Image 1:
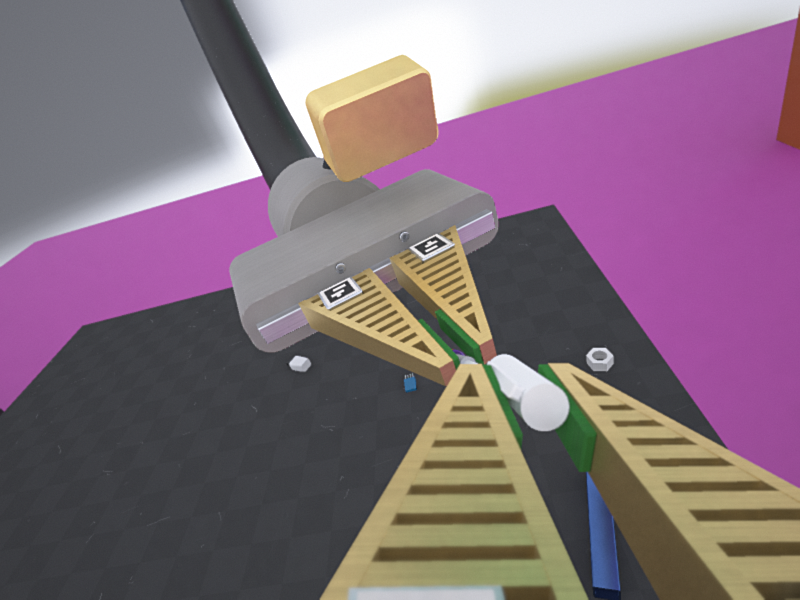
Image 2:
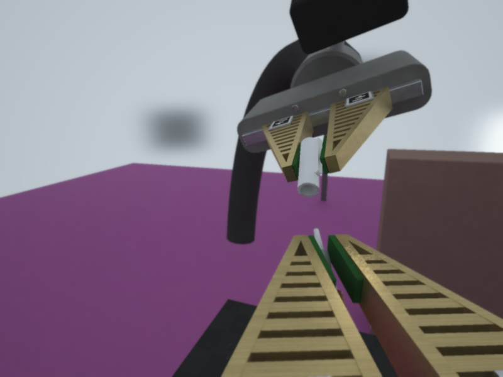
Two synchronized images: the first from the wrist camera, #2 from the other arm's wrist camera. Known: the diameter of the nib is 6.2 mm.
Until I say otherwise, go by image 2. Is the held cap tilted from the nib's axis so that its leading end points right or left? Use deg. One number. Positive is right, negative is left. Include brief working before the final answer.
Leading end at [308, 190]
30 mm back along its center line: [309, 148]
If it were straight, that would be at [299, 146]
The difference has a component of 9.9 px right
At about 1.95 px/mm, that's 9.9 / 1.95 = 5.1 mm
Its rear end leans asin(5.1 / 30) = 10° that way, so its leading end points left
Answer: -10

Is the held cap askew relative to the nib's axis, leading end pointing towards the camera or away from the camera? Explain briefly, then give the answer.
Leading end at [308, 190]
30 mm back along its center line: [309, 148]
If it were straight, that would be at [299, 146]
The difference has a component of 4.3 px away from the camera
At about 1.39 px/mm, that's 4.3 / 1.39 = 3.1 mm
Its rear end leans asin(3.1 / 30) = 6° that way, so its leading end points towards the camera
Answer: Towards
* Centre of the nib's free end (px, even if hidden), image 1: [478, 366]
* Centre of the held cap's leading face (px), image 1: [503, 371]
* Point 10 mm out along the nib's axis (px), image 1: [489, 369]
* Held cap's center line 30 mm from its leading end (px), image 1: [539, 402]
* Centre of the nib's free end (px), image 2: [316, 229]
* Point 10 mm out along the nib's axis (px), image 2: [312, 209]
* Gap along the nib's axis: 21.0 mm
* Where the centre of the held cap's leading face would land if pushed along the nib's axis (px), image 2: [316, 229]
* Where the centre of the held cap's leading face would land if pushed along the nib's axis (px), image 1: [478, 366]

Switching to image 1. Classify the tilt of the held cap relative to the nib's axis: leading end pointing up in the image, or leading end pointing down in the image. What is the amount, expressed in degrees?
Up, 9 degrees

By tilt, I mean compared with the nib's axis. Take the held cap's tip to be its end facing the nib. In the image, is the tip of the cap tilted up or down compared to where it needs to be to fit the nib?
up
